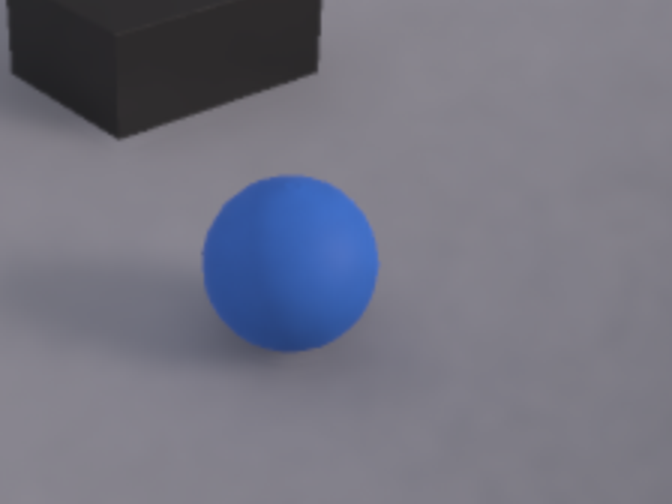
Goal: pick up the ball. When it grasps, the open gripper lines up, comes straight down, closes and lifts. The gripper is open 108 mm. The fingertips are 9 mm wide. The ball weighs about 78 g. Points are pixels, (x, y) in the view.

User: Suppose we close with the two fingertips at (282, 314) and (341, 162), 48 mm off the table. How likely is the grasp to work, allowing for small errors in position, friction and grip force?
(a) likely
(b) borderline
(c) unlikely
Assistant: b
